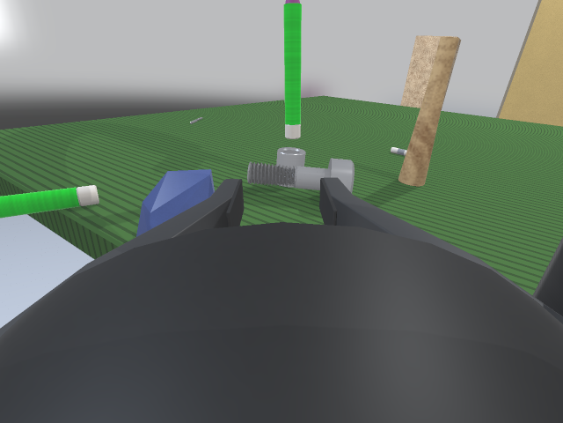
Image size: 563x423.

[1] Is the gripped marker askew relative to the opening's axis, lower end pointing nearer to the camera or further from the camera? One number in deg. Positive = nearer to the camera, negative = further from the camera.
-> 2

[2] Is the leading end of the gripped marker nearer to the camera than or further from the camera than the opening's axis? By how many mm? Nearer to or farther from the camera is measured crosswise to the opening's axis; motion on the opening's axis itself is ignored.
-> Unclear from this view: probably between 10 mm nearer and 6 mm further. I'd look again from closer, or from another side.

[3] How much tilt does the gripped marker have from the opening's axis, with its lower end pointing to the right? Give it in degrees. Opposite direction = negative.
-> 5

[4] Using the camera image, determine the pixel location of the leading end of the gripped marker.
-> (292, 137)

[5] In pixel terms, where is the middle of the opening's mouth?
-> (291, 150)

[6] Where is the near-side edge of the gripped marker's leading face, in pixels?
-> (292, 139)

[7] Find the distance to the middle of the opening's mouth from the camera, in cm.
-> 30.6 cm

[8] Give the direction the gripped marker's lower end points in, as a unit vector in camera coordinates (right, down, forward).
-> [0.02, 0.91, 0.41]

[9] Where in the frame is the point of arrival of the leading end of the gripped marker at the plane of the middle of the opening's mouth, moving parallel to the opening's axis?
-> (291, 150)
